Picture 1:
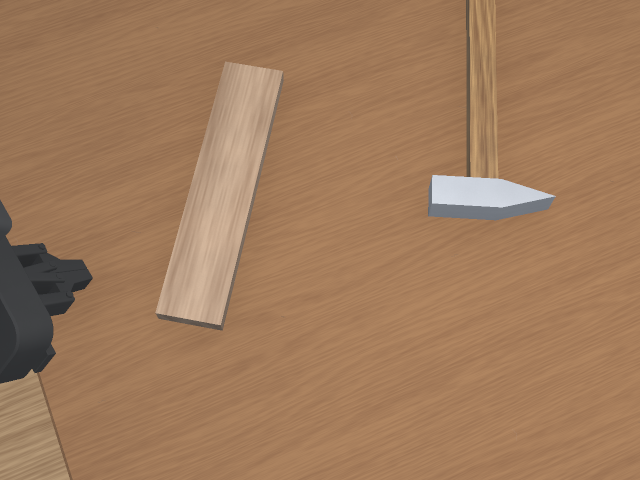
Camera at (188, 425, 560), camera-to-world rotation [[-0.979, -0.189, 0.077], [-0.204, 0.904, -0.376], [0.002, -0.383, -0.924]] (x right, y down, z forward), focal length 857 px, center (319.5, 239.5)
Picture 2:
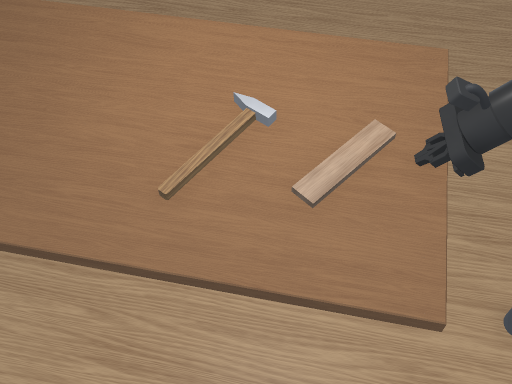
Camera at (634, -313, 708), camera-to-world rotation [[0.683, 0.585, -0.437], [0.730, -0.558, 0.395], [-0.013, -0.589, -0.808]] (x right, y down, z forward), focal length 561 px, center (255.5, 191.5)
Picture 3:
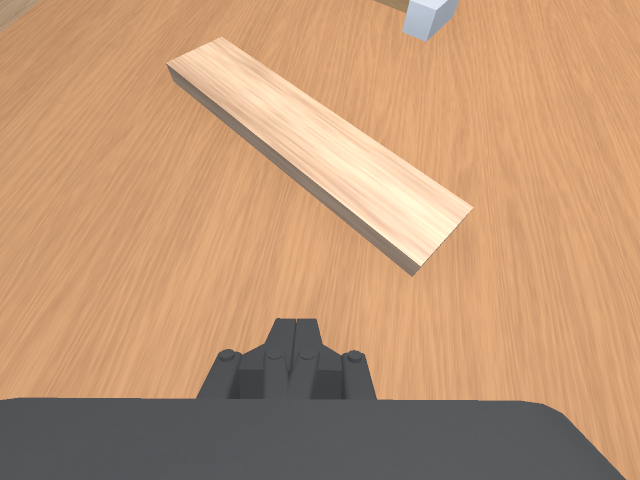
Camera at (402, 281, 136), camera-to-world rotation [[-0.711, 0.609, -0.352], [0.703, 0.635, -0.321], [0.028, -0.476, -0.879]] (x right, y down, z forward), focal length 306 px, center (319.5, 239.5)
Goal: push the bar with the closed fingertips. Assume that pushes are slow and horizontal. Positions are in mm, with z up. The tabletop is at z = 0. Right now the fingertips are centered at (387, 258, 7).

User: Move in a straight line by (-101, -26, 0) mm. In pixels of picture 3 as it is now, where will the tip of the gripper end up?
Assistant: (399, 167)

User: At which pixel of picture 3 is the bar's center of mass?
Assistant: (298, 133)

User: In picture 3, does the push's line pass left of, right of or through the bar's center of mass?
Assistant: Right of it

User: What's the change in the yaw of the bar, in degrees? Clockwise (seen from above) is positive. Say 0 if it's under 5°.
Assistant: -24
